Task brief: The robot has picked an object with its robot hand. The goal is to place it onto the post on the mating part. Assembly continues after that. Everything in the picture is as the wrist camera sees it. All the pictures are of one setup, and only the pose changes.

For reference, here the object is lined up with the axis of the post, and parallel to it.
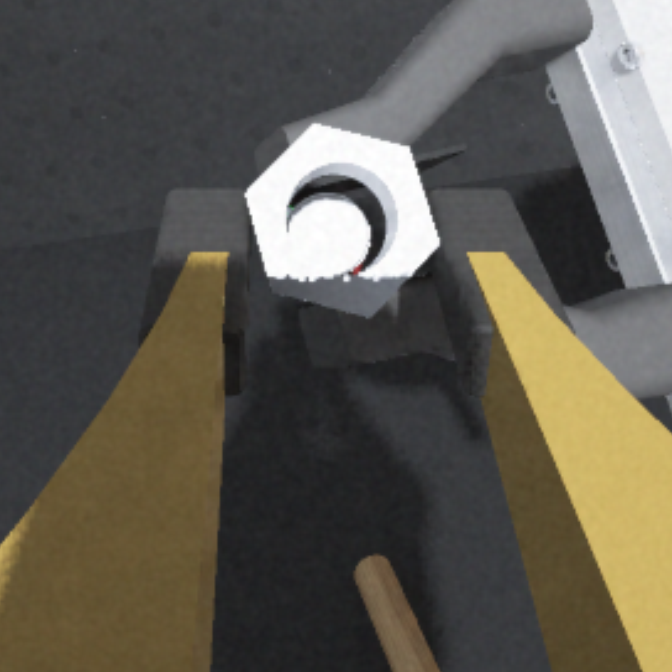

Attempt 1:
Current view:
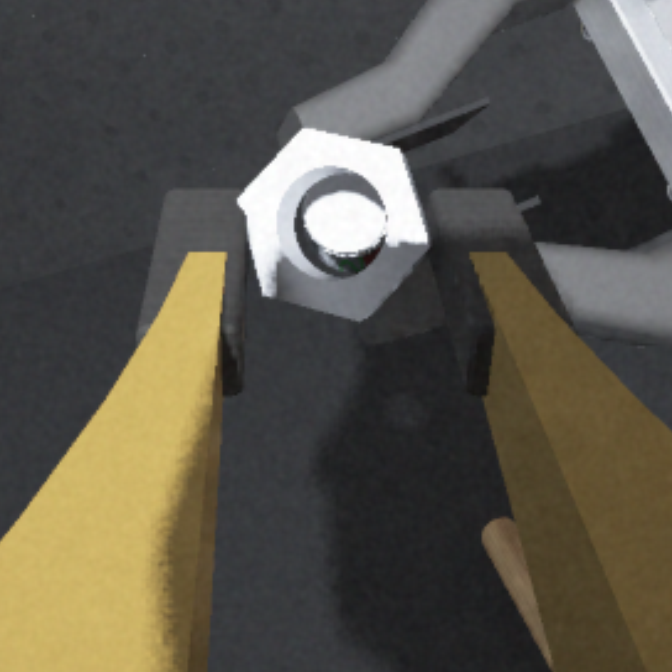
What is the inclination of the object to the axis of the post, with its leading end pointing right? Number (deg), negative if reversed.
5.7

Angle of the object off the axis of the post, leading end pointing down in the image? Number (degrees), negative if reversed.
-1.1

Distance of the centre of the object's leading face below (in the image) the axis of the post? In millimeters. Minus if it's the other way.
2.3
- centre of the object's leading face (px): (344, 224)
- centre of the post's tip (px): (345, 211)

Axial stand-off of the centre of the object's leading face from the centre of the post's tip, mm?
Unclear from nearly end-on: probably 6 to 20 mm. A look from the side would settle it.

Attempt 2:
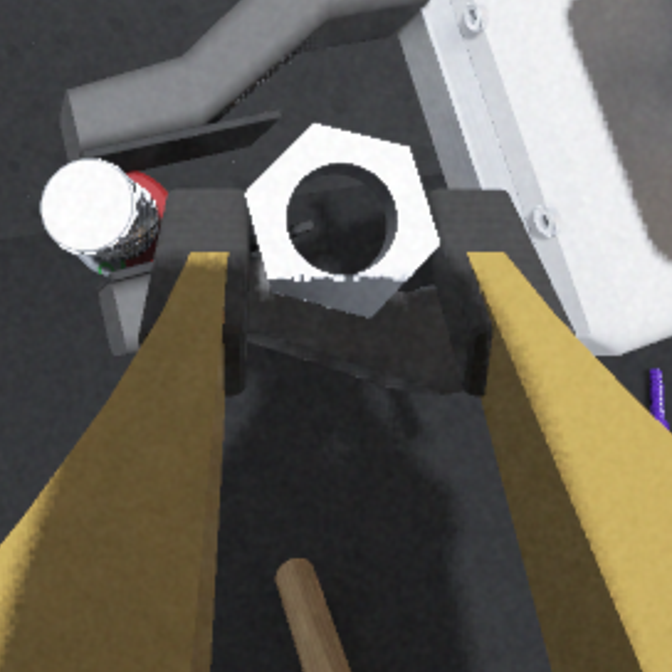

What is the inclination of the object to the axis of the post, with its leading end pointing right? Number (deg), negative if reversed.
0.0

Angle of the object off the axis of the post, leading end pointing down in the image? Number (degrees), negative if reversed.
0.0

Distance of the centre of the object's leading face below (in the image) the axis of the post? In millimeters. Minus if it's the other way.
2.6
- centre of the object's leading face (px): (335, 225)
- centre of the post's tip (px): (87, 204)

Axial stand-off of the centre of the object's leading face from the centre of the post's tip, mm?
Unclear from nearly end-on: probably 0 to 9 mm. A look from the side would settle it.

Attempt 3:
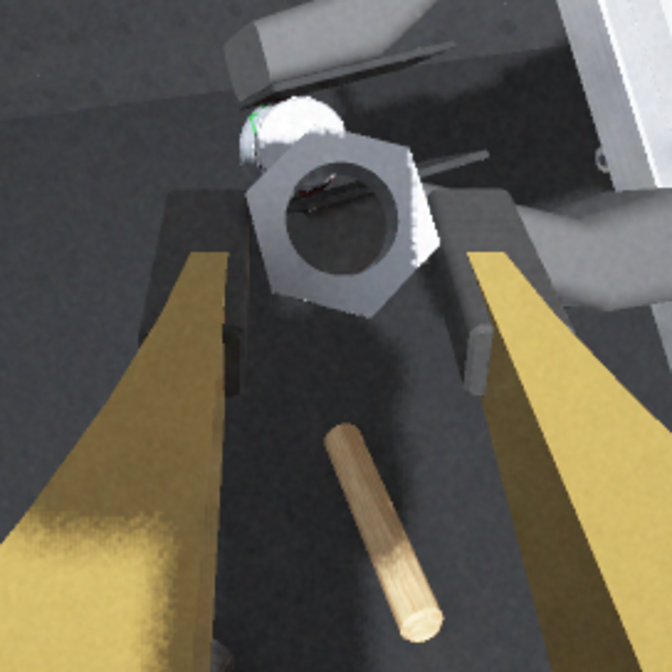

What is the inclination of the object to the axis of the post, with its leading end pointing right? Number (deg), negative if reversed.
1.4

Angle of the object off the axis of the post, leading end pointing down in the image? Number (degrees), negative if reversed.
8.3

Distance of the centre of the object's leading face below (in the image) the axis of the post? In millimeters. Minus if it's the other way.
10.1
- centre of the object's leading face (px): (335, 225)
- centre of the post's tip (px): (301, 143)

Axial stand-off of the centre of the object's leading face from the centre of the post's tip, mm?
Unclear from nearly end-on: probably 0 to 10 mm. A look from the side would settle it.

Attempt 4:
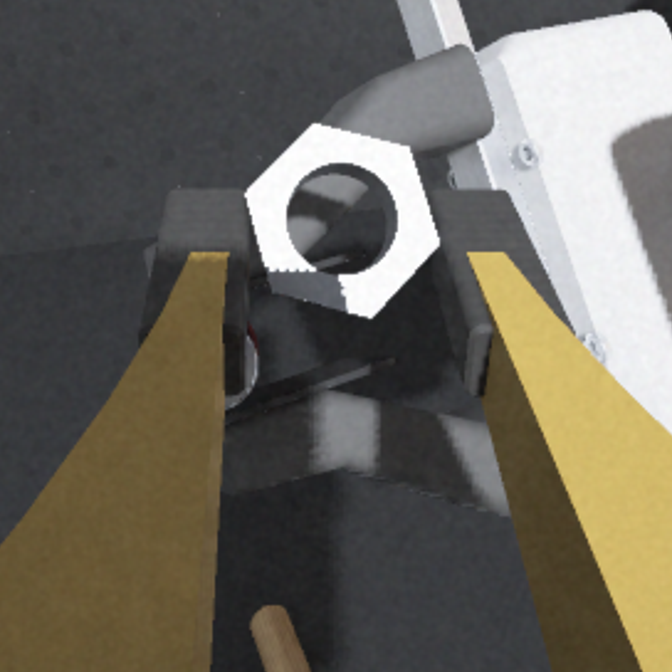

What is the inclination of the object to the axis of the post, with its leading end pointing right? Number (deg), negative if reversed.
5.5

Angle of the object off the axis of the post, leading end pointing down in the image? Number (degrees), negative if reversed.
0.0

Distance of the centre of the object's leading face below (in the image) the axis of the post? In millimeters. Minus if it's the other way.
-17.1
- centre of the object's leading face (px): (335, 225)
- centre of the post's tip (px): (213, 365)

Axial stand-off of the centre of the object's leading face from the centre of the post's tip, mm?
Unclear from nearly end-on: probably 9 to 22 mm. A look from the side would settle it.
